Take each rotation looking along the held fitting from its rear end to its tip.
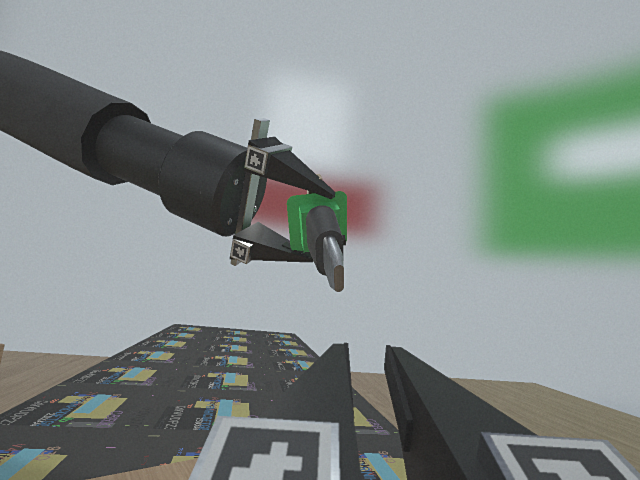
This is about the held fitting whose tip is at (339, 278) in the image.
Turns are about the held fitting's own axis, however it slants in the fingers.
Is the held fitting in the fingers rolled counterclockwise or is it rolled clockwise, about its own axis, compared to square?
clockwise
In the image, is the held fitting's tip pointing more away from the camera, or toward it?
toward
